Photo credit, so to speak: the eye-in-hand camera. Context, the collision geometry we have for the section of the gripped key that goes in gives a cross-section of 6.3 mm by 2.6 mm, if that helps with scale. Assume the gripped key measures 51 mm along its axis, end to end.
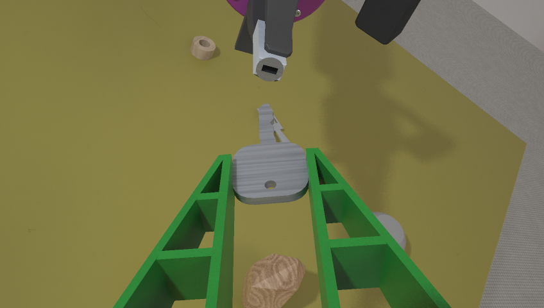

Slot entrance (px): [269, 69]
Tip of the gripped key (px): [266, 106]

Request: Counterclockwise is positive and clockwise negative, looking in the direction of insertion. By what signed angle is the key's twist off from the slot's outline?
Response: +23°

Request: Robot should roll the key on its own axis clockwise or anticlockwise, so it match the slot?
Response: clockwise
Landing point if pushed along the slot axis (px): [265, 77]

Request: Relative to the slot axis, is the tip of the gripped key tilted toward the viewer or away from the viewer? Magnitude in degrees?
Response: Toward, 1 degree

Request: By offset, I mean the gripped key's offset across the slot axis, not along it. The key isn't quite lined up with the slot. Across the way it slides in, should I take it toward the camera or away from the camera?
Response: toward

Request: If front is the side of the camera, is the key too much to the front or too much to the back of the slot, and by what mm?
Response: Too much to the back, 4 mm.
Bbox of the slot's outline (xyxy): [261, 64, 278, 74]
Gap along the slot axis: 21 mm
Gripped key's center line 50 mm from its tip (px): [271, 198]
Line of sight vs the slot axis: 32 degrees
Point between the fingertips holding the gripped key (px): [269, 162]
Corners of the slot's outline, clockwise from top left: [263, 64], [278, 68], [276, 74], [261, 70]
